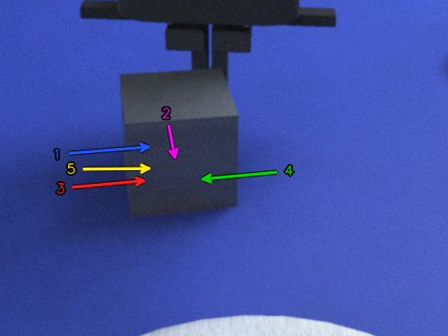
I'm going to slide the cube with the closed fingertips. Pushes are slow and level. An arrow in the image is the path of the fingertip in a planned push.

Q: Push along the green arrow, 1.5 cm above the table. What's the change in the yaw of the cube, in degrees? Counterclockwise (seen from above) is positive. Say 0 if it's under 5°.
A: -28

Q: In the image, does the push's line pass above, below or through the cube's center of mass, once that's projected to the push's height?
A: Below it

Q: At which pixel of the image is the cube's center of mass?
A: [177, 139]

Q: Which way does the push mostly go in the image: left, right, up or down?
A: left
